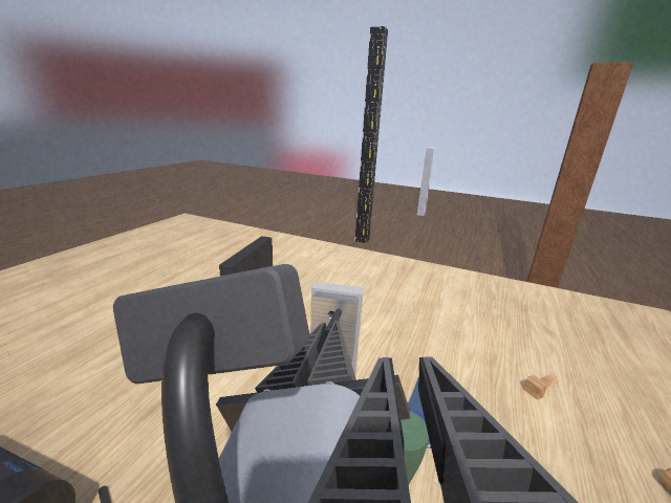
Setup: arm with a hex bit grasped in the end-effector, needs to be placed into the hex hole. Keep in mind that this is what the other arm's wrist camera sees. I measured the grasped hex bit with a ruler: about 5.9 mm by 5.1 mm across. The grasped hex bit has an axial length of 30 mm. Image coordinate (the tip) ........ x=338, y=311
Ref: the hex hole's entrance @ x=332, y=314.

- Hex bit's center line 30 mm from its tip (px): x=328, y=332
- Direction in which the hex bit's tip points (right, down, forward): [0.24, -0.30, 0.92]
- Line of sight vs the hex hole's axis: 34.5°
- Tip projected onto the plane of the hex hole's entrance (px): x=338, y=311
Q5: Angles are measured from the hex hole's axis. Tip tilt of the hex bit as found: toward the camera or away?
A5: As found, the tip is tilted 3.3° away from the camera.
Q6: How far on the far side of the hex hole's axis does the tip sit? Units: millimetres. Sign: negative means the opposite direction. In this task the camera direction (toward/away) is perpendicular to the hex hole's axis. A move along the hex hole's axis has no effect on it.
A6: -5.0
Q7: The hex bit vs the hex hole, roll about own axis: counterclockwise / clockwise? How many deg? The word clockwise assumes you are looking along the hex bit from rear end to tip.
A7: Can't tell exactly from this view: probably between 4.0° clockwise and 34.0° counterclockwise. A closer look or another angle would help.
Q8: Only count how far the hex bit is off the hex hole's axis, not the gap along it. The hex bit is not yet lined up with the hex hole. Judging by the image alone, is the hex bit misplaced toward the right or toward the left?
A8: Toward the right
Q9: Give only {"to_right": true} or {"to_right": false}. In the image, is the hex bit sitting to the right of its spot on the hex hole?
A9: {"to_right": true}
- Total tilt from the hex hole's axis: 5.2°
